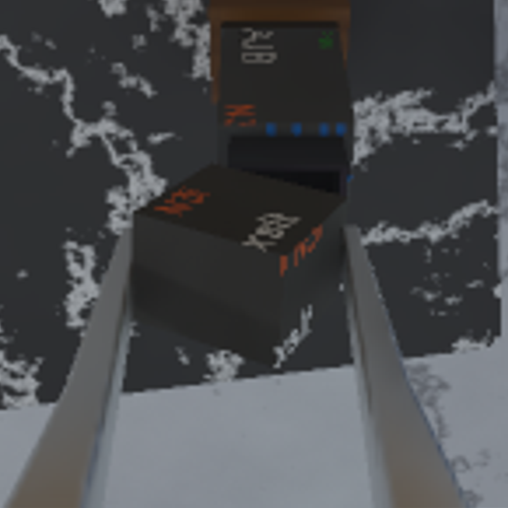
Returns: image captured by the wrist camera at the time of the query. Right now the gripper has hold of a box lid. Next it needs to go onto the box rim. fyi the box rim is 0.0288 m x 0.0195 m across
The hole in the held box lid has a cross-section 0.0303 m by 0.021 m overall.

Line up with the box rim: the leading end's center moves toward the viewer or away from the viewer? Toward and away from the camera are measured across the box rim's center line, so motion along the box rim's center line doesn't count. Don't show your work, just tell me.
away
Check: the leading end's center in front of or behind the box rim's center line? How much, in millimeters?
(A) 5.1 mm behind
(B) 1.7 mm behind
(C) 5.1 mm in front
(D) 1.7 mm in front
C
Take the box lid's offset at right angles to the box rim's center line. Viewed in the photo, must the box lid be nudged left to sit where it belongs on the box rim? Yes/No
No
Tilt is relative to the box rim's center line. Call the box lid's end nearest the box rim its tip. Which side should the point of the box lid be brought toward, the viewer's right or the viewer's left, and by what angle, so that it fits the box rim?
The viewer's left, 26.0°
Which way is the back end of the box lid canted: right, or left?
It's canted left.
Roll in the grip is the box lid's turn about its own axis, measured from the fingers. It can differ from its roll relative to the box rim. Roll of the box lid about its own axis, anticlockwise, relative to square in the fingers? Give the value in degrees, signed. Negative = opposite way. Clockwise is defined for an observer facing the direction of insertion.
-3.8
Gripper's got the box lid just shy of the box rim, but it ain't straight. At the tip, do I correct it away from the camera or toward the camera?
Toward
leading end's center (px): (274, 228)
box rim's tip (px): (287, 197)
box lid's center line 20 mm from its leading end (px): (232, 264)
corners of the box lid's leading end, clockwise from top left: (212, 162), (349, 196), (338, 296), (207, 257)
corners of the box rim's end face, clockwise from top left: (227, 165), (348, 165), (343, 228), (228, 228)
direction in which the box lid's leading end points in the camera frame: [0.45, -0.31, 0.84]
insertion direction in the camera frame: [0.00, -0.59, 0.81]
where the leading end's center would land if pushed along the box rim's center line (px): (272, 181)
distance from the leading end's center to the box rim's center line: 6.1 mm
